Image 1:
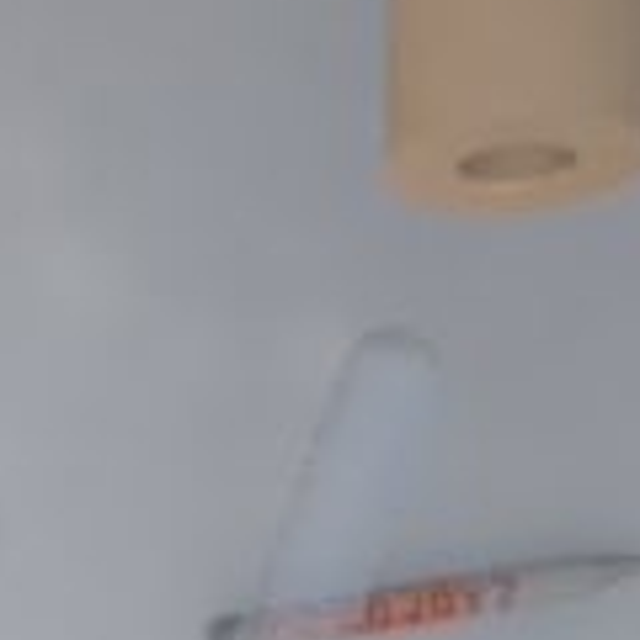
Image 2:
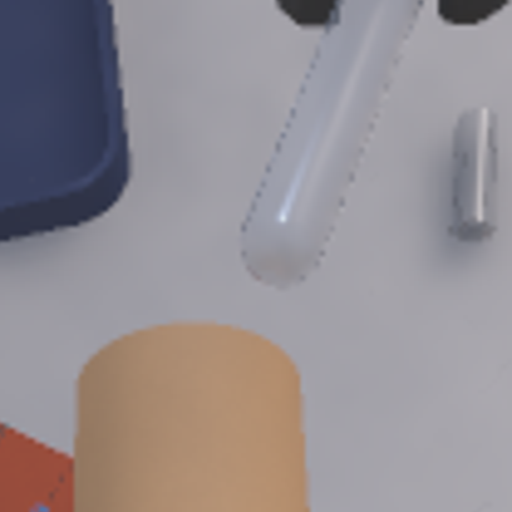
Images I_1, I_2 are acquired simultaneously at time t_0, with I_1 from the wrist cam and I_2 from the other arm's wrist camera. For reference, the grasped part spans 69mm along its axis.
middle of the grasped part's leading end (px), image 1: (410,334)
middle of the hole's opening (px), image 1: (516,167)
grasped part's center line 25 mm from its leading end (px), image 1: (297,622)
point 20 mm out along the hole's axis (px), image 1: (510,420)
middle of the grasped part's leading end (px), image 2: (269,276)
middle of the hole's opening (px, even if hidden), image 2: (187,391)
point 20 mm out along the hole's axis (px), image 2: (183,223)
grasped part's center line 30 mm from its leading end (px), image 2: (360,50)
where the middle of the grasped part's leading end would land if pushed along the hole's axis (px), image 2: (275,389)
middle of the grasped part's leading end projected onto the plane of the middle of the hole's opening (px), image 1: (413,167)
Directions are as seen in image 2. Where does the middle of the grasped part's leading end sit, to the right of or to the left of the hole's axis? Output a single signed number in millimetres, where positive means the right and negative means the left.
8
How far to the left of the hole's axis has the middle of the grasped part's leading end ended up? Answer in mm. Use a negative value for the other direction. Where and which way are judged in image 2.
-8
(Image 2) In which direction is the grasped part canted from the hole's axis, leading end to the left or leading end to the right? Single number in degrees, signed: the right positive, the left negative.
-21
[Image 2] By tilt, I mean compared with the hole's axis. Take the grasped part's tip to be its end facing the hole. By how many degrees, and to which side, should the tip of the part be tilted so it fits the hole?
21° to the right
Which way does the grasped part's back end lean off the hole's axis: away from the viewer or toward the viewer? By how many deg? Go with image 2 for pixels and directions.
toward, 1°
